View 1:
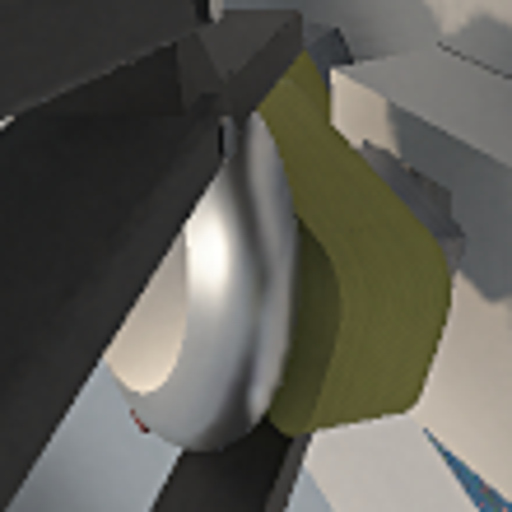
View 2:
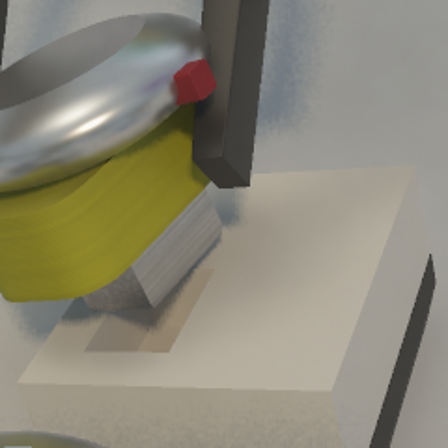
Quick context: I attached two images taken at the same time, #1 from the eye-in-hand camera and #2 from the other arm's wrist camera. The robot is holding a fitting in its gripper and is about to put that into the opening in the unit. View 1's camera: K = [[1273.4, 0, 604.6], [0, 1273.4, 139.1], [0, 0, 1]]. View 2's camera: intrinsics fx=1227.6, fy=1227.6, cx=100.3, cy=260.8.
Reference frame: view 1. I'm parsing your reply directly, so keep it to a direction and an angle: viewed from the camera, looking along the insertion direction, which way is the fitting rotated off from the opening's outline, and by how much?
clockwise 13.4°
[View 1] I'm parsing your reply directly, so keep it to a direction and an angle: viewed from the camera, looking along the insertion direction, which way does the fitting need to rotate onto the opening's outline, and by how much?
counterclockwise 13.4°
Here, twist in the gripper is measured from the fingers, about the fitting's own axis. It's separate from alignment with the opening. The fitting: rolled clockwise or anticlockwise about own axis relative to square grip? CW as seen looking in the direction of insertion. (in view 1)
clockwise
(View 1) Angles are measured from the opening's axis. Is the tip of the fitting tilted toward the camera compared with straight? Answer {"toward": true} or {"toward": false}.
{"toward": false}
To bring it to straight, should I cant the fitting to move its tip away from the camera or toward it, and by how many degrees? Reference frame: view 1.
Tip toward the camera, 6.2°
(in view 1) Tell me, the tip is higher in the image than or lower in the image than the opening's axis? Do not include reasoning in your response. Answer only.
lower
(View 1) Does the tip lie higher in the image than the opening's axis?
no
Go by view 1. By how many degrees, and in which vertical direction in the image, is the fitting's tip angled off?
9.7° down
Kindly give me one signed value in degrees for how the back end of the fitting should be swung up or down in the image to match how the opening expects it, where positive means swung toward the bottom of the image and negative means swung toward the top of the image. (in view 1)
+9.7°
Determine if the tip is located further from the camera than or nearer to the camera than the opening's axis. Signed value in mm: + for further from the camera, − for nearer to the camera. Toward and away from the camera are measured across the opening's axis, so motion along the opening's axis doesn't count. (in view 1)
-6.8
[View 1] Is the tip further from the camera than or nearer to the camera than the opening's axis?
nearer
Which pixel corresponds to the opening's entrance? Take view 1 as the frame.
[406, 211]
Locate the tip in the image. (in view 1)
[413, 231]
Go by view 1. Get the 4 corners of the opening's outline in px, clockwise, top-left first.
[361, 137], [452, 192], [453, 289], [365, 228]
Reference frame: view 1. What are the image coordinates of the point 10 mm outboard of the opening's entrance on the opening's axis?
[353, 226]
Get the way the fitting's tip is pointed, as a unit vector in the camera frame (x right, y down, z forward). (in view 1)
[0.74, -0.03, 0.68]
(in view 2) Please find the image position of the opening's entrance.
[151, 308]
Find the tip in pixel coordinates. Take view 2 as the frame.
[159, 271]
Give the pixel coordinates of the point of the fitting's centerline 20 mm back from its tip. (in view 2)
[115, 184]
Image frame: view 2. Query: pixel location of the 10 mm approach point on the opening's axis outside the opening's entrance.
[138, 264]
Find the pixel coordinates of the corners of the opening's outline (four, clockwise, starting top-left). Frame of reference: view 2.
[135, 269], [215, 268], [168, 352], [83, 351]
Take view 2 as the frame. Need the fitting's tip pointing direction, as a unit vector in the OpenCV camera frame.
[0.43, 0.82, 0.37]
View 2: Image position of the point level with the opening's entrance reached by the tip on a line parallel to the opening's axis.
[163, 286]
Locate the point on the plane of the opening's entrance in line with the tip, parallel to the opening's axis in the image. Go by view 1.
[431, 226]
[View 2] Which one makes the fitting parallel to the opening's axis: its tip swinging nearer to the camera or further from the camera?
further
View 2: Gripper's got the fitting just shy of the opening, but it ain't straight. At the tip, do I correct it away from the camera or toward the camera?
Away
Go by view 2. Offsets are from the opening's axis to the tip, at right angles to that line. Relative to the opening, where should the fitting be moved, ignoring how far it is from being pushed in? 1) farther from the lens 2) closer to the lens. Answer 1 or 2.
2
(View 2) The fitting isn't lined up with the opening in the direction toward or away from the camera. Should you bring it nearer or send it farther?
Nearer
